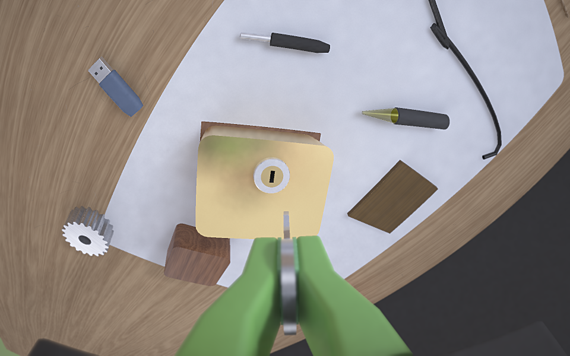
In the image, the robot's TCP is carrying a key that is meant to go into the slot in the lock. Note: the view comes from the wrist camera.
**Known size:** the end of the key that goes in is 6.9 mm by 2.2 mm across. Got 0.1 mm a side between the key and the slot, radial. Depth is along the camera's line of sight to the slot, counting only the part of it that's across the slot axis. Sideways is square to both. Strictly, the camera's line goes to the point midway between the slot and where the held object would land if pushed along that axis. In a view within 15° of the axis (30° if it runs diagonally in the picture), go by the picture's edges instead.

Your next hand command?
Swing the key's rear end 11° to the right, pivoting on its tip. Roll it 10° clockwise, as seen from its rear end. Shift the key 1.4 mm to the right and 0.6 mm nearer to the camera. Then guide it straight in.
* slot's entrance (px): (272, 176)
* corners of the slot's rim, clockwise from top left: (270, 170), (275, 170), (273, 182), (269, 182)
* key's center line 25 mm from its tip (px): (287, 248)
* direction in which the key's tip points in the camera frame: [-0.01, -0.38, 0.93]
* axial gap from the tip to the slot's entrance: 44.9 mm
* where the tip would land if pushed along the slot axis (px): (270, 178)
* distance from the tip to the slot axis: 1.5 mm
